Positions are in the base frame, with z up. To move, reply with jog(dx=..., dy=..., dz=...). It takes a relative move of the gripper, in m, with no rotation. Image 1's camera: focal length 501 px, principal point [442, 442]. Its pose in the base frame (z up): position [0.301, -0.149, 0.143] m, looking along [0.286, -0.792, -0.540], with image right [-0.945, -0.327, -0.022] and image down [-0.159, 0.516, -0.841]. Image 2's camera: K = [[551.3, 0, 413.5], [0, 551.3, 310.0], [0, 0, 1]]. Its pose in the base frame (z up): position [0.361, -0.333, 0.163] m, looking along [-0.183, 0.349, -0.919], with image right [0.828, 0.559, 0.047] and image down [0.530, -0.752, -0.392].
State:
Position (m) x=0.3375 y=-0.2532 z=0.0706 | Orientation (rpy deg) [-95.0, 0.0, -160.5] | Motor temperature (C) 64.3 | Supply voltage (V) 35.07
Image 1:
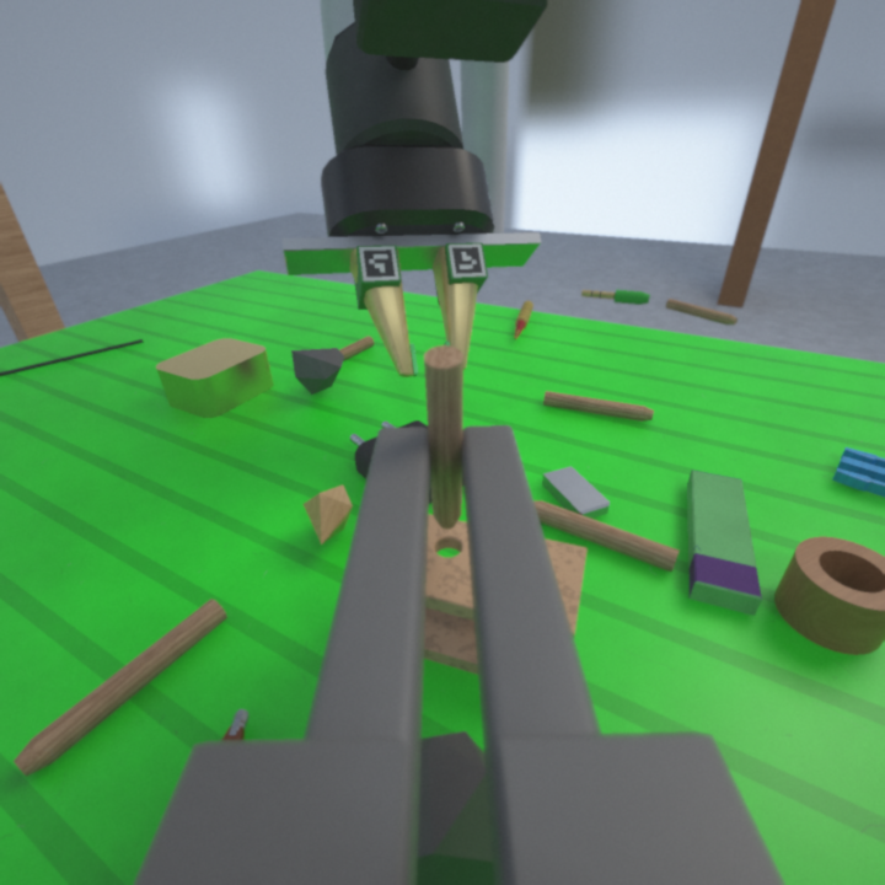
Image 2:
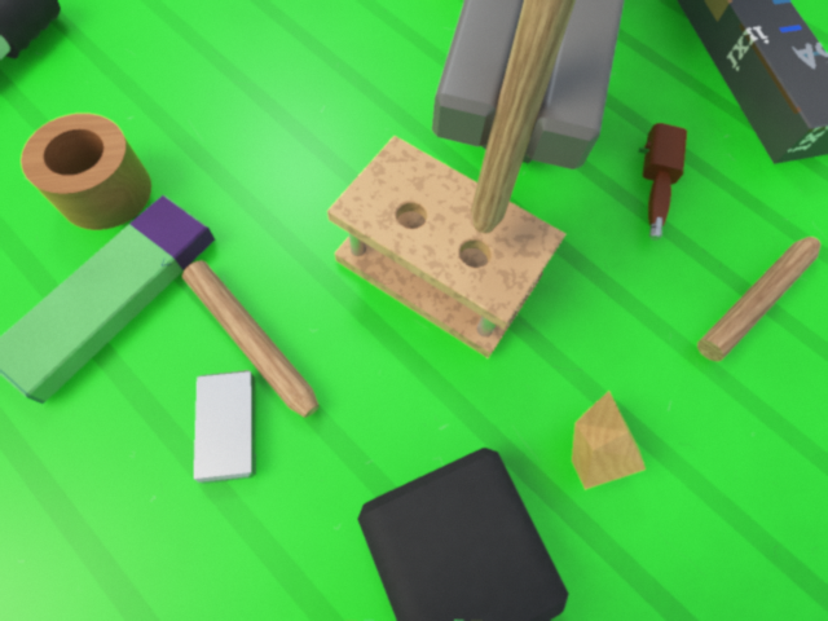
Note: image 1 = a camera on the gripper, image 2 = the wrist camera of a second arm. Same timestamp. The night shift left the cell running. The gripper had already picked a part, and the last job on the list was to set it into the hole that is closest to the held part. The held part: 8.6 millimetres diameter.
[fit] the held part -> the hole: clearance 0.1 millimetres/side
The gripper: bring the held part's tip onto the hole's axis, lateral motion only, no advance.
jog(dx=0.0004, dy=-0.0015, dz=0.0000)

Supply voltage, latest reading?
35.07 V
